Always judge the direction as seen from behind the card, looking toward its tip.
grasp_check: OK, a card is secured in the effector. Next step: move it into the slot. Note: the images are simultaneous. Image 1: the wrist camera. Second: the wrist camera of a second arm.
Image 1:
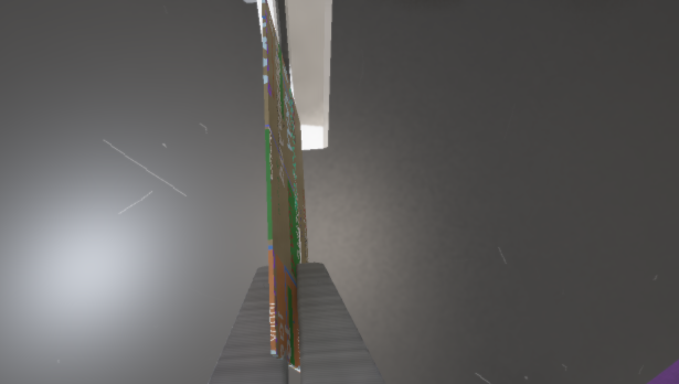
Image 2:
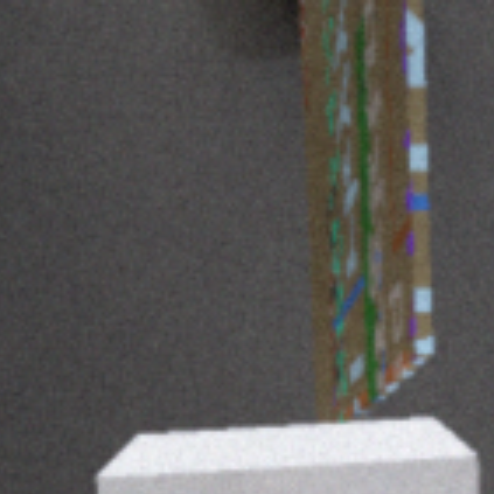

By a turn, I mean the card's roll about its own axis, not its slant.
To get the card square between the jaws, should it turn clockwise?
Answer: yes
